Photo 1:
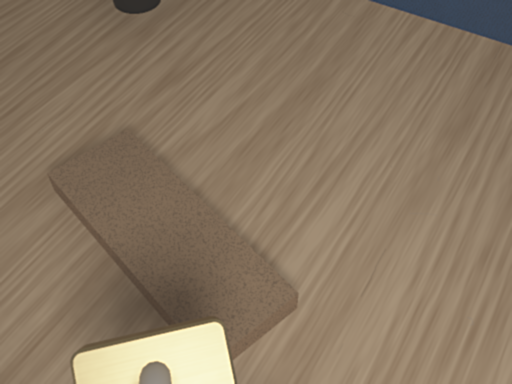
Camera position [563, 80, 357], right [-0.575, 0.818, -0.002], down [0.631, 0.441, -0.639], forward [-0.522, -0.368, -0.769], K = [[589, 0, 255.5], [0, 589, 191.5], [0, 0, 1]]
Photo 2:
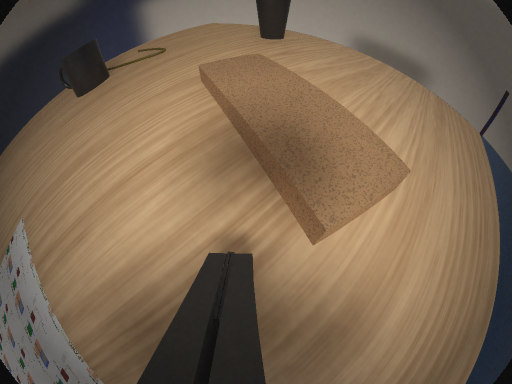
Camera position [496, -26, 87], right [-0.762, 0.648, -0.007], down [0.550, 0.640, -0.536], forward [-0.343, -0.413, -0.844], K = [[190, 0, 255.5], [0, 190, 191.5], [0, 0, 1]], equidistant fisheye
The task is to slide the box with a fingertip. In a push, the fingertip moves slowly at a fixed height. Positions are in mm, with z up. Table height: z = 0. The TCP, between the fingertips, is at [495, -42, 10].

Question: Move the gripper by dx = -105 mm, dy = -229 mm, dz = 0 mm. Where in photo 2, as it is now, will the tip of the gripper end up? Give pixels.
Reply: [197, 61]

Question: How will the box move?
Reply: It slides along with almost no turn.
